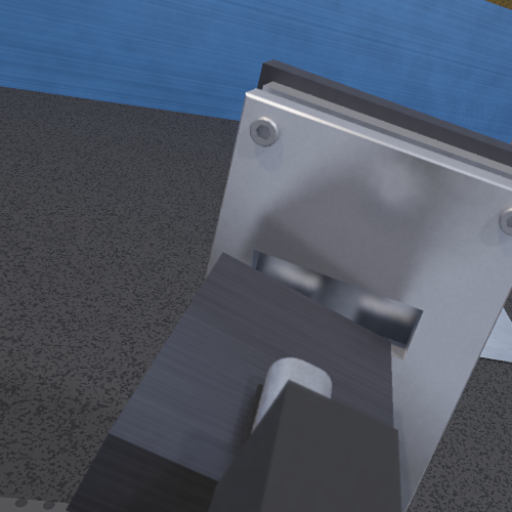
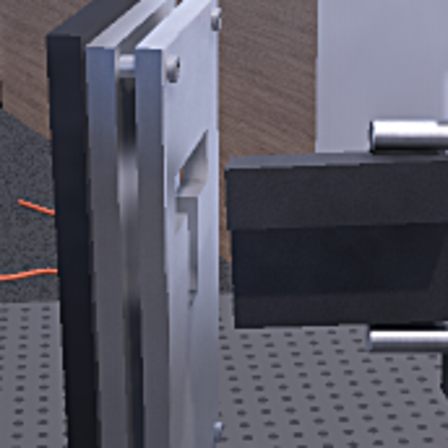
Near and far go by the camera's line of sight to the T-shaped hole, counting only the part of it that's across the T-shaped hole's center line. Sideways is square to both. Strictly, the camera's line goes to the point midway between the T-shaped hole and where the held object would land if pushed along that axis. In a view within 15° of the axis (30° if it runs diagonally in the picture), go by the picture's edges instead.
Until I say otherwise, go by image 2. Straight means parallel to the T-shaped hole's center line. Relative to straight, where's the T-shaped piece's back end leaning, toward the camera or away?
It's leaning away from the camera.

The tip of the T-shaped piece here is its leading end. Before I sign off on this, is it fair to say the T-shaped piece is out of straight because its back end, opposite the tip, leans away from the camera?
Yes

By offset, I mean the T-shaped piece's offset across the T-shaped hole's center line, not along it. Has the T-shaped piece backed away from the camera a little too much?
No

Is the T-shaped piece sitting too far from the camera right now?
No

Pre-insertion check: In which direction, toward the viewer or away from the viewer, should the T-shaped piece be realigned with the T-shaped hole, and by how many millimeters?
Away from the viewer, 7.3 mm

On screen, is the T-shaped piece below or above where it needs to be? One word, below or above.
below

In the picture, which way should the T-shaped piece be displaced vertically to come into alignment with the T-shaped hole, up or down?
Up

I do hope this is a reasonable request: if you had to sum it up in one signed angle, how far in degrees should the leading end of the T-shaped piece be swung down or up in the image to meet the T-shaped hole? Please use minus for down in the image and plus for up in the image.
+6°

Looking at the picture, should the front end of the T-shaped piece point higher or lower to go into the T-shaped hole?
higher

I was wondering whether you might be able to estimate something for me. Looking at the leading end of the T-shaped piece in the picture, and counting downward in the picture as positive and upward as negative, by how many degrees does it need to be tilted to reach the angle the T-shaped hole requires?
-6°
